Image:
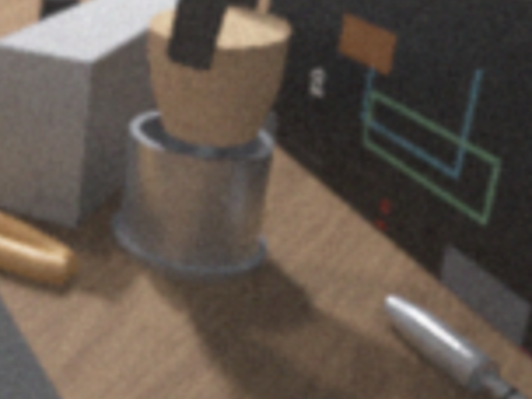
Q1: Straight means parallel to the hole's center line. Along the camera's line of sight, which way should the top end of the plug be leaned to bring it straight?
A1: Away from the camera
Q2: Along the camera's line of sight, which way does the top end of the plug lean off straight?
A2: Toward the camera
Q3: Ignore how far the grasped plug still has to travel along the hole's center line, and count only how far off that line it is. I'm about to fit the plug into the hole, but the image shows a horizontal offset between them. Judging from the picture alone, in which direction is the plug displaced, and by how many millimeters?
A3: Right, 2 mm.
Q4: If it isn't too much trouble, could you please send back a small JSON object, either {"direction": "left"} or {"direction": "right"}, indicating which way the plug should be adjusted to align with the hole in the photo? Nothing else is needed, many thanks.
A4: {"direction": "left"}
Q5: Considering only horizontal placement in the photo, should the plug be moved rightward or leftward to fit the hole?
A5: It should be moved leftward.
